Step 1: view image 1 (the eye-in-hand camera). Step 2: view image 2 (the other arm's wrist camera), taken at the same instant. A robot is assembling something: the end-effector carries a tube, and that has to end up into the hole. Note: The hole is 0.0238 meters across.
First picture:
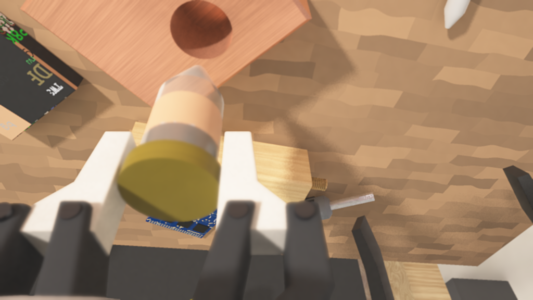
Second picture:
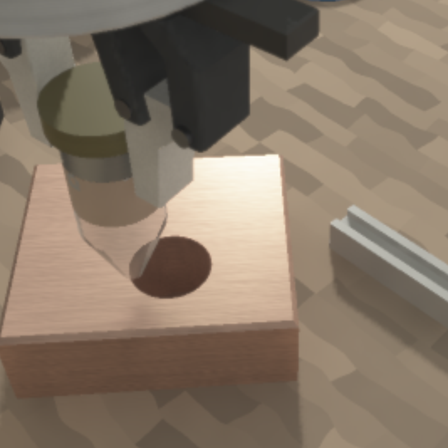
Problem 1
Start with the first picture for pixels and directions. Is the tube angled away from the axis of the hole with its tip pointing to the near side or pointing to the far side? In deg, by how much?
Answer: 0 deg
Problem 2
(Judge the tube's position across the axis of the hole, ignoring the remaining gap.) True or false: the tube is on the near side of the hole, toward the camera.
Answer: False
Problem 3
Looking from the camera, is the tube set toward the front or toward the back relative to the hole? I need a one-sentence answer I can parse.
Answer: It is set toward the back.
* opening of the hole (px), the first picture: x=201, y=31
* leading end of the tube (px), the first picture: x=198, y=71
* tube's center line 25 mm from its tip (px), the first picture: x=189, y=111
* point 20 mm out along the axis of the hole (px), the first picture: x=194, y=58
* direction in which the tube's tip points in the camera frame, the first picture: [-0.02, -0.71, 0.71]
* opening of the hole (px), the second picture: x=170, y=266
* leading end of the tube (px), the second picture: x=132, y=271
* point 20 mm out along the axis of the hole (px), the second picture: x=163, y=218
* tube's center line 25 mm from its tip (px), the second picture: x=120, y=206
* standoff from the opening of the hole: 8.4 mm
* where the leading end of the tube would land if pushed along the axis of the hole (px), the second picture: x=136, y=290
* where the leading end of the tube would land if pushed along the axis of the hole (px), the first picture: x=201, y=60
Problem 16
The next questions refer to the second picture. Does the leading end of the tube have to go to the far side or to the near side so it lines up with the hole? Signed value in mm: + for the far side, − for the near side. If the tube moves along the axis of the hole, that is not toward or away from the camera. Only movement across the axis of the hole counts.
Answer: 6.7
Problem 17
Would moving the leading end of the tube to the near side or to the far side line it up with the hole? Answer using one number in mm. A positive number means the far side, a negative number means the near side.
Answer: 6.7
